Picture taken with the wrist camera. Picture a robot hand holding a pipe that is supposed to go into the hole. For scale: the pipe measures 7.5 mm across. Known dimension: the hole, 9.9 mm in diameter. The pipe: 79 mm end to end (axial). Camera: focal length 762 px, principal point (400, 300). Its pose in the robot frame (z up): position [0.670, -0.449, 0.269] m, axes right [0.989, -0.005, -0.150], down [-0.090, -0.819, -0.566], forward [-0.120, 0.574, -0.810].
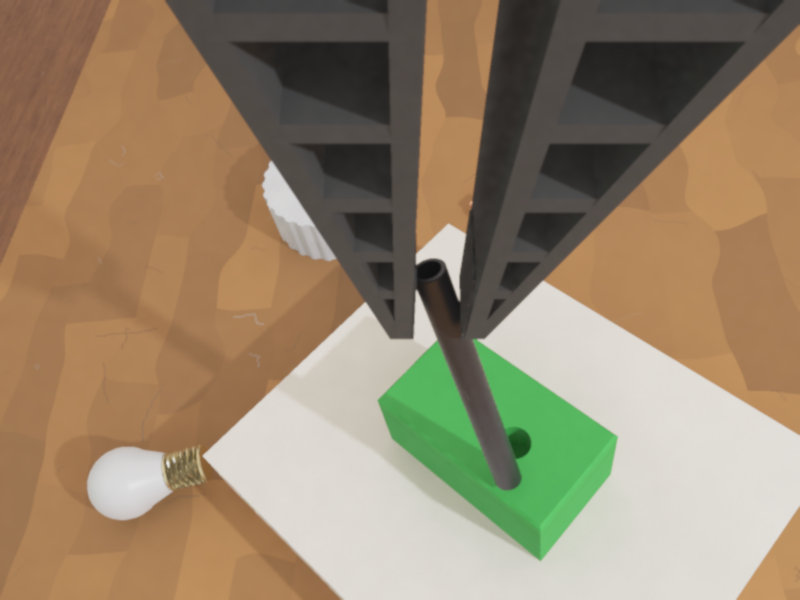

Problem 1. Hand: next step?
Swing the pipe's top 9° right and 11° towards the camera, pivoting on its tip. Move the pipe 2.3 mm right and 11.3 mm away from the camera. Then slide it straight in.

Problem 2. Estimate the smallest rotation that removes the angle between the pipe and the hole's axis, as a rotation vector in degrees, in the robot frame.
[11, 9, 0]

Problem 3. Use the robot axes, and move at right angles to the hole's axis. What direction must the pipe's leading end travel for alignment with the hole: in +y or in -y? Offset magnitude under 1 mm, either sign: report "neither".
+y

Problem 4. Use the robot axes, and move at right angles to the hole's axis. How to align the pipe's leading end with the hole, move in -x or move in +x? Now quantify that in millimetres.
+x, 2.5 mm

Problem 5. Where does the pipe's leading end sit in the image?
(508, 478)

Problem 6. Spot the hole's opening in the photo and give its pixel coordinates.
(513, 442)

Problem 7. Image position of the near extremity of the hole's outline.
(515, 459)

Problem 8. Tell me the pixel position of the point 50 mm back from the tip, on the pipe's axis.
(463, 360)

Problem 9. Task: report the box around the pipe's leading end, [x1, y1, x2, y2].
[494, 466, 521, 490]

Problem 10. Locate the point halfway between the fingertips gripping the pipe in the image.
(436, 307)

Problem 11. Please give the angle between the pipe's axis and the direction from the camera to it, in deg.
34°

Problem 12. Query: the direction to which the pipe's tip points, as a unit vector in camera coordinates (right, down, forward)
[0.30, 0.69, 0.66]

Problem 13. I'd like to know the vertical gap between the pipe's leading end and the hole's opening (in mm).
2.3 mm

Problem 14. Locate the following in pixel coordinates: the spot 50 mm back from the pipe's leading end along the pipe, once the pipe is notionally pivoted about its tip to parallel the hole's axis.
(500, 391)

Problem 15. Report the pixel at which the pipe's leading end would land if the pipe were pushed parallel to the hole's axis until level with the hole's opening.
(508, 481)
